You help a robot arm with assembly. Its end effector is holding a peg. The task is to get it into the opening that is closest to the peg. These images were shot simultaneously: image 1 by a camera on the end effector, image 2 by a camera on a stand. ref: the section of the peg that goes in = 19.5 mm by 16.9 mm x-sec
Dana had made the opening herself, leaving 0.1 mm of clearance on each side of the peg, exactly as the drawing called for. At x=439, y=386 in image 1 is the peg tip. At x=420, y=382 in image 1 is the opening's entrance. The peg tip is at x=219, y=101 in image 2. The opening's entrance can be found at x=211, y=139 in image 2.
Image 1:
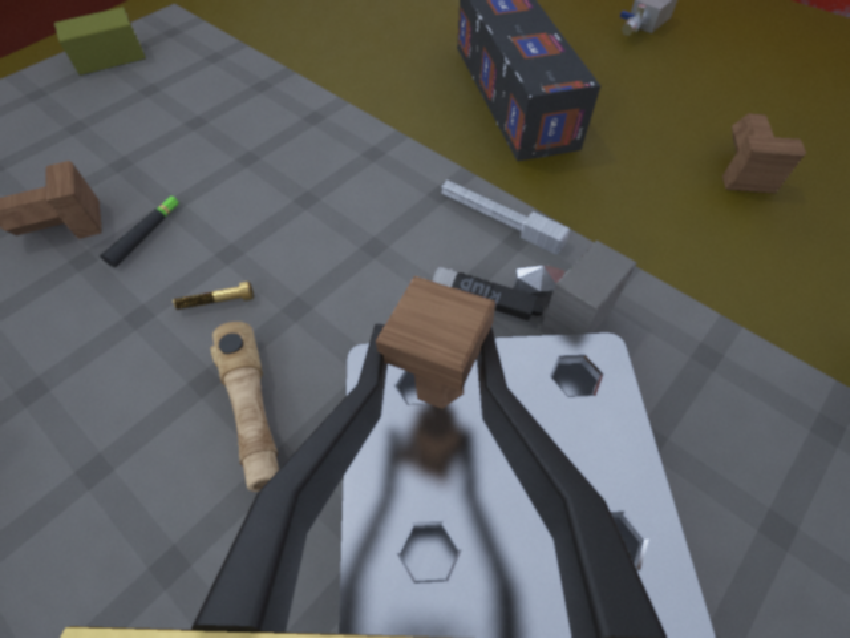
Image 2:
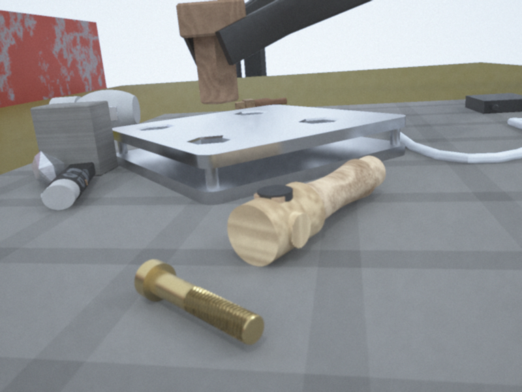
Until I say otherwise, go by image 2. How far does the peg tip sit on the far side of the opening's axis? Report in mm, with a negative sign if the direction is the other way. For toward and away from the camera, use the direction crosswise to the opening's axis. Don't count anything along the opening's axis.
10.5
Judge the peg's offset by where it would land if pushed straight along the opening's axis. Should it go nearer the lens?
Yes
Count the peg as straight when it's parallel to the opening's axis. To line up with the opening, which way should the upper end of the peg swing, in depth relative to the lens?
Away from the lens
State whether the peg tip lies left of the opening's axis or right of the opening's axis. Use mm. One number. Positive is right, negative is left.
5.4
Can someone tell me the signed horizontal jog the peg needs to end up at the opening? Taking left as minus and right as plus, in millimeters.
-5.4 mm
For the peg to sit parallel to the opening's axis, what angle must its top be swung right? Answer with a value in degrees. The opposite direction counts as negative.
0.9
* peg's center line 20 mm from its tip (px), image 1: x=438, y=357
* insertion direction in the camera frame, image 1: [0.01, 0.53, 0.85]
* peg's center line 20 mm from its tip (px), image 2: x=214, y=55
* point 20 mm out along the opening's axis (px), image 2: x=206, y=93
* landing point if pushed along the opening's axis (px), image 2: x=222, y=134
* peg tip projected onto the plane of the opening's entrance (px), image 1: x=438, y=404
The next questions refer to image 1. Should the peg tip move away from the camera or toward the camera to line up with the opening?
away
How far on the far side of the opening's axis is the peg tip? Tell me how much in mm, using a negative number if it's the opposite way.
-9.3
